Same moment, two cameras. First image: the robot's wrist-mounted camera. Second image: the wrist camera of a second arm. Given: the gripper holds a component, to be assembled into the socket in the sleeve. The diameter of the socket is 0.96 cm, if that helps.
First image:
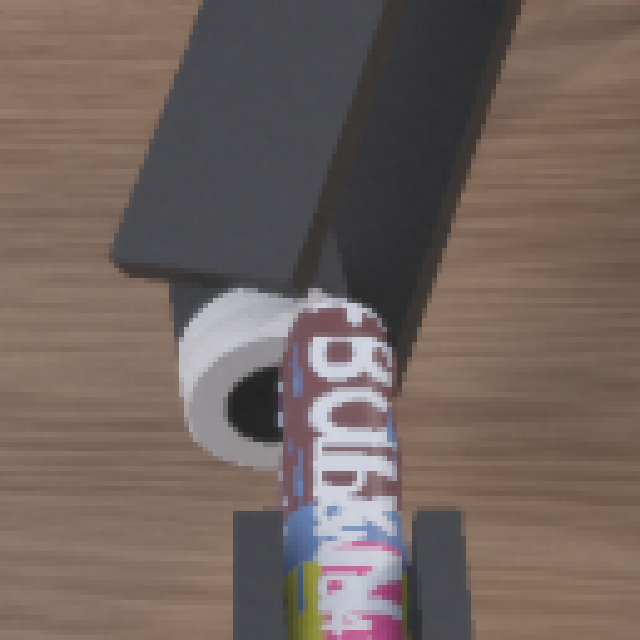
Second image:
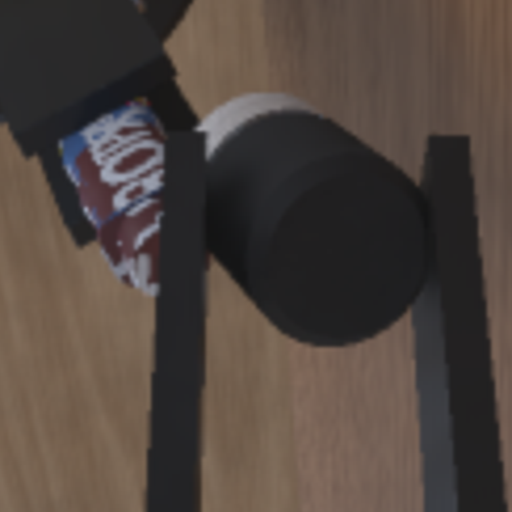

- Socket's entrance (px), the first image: (278, 404)
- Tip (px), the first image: (335, 333)
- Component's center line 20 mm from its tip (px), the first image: (341, 517)
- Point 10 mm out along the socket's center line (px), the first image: (292, 482)
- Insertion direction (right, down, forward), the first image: [-0.14, -0.68, 0.72]
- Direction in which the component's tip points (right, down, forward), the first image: [-0.02, -0.74, 0.67]
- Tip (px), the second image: (172, 262)
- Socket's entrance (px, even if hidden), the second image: (260, 177)
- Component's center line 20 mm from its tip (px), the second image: (130, 178)
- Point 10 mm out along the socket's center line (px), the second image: (231, 150)
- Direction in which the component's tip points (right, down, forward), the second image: [0.27, 0.34, -0.90]
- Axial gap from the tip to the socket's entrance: 4 mm
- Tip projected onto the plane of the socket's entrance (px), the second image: (182, 275)
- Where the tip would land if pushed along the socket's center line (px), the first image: (328, 305)

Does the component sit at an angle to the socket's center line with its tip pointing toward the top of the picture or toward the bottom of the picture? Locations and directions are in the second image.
Down

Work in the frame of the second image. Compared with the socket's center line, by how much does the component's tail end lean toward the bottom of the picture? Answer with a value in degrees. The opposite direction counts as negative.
-8

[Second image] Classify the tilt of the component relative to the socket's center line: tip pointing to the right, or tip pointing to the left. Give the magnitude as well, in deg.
Left, 1°

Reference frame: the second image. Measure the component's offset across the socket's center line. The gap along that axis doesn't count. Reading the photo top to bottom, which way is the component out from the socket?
Toward the bottom

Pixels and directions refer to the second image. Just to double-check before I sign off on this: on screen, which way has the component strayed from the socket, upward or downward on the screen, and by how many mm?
Downward, 9 mm

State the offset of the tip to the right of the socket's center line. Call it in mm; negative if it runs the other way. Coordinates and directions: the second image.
-8

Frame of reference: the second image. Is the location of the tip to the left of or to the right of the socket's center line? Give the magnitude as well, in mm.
Left, 8 mm

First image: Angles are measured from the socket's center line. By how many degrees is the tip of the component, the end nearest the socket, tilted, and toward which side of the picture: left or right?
7° to the right

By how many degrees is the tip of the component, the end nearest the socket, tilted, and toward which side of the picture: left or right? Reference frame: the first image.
7° to the right

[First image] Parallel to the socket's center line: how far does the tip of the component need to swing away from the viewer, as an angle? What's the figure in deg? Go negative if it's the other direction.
4

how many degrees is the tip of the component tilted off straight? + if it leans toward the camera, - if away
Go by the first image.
+4°

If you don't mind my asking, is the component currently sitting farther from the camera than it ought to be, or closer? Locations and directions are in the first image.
closer

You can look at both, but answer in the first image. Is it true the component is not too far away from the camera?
Yes
